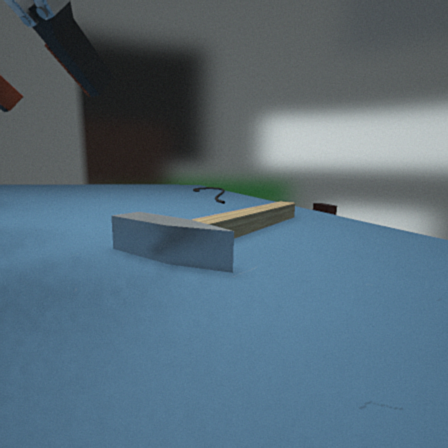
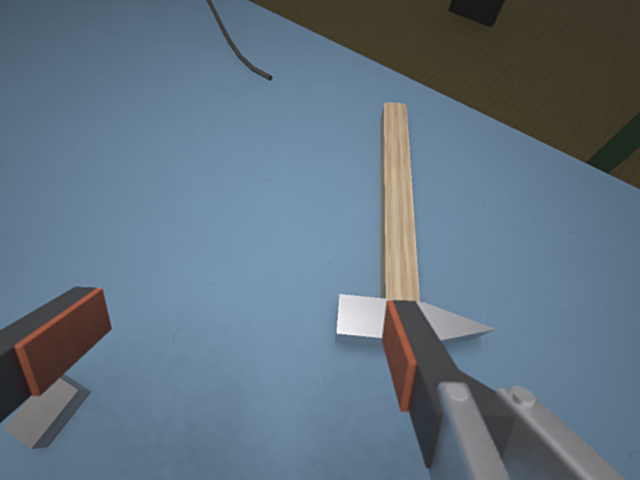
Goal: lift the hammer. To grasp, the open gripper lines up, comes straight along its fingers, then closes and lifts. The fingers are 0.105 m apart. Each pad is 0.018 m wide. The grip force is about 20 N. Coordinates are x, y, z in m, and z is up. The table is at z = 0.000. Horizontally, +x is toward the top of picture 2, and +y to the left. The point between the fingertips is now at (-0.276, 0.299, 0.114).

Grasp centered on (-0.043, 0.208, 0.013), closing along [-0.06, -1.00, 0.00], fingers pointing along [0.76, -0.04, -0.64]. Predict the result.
It swings in the fingers, since they grip too far from its center of mass.
